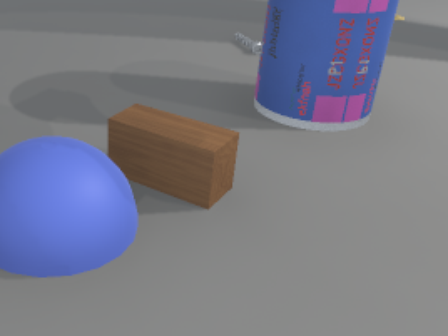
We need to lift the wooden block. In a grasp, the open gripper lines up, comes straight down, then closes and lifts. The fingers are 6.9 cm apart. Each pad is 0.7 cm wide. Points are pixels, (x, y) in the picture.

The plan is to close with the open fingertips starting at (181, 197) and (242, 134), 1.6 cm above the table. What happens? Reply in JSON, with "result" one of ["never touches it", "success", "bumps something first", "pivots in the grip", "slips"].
{"result": "success"}
